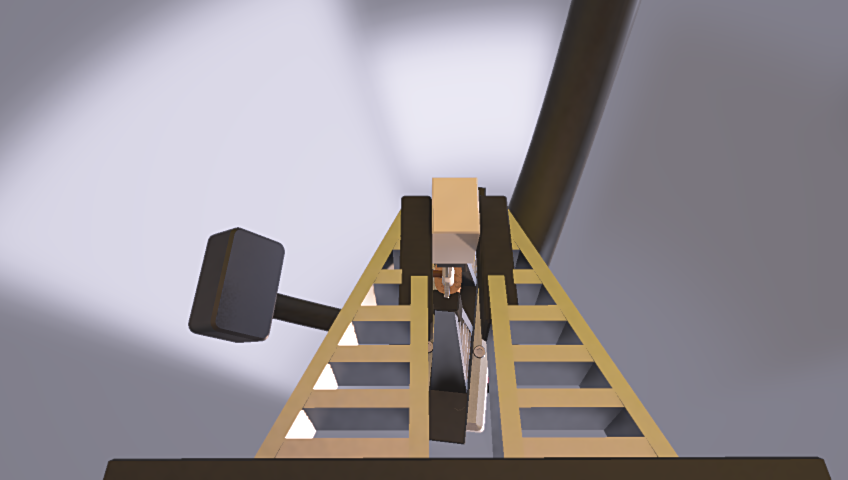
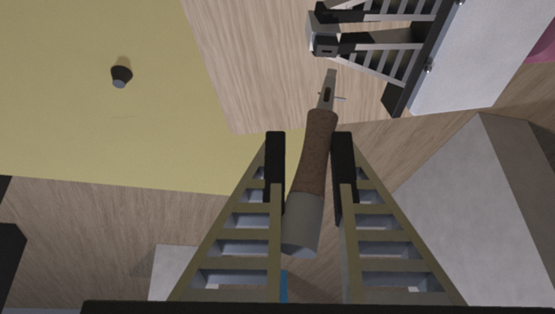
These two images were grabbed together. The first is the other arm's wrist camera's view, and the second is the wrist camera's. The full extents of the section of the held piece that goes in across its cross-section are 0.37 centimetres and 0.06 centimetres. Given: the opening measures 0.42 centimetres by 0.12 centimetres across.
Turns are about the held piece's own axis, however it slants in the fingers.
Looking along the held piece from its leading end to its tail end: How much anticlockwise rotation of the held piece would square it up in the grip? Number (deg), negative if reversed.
-3
